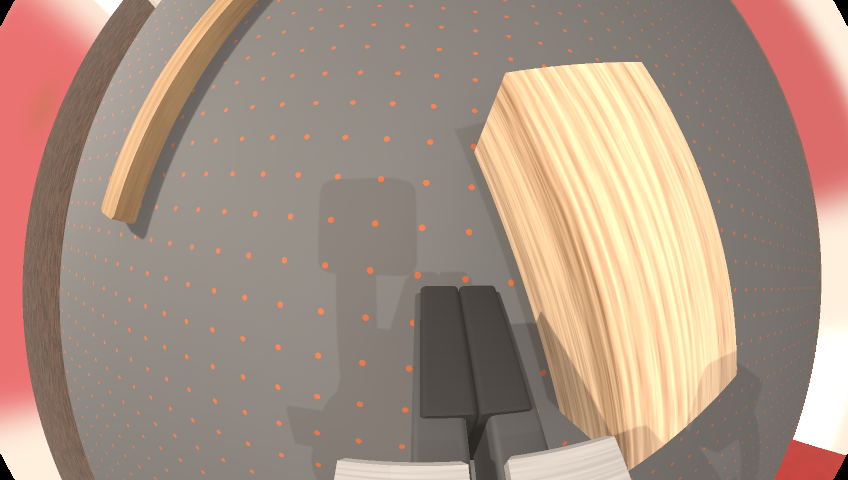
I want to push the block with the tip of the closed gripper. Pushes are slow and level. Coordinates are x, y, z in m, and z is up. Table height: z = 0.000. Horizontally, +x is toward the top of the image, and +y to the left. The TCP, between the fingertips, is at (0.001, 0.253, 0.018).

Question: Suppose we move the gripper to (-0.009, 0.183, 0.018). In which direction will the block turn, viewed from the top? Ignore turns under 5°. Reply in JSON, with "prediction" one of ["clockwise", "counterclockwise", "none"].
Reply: {"prediction": "counterclockwise"}

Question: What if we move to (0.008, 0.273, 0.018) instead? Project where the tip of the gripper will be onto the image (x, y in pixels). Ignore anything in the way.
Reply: (387, 298)

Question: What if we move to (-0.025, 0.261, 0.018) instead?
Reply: (429, 403)

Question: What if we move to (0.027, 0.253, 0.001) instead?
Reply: (449, 241)
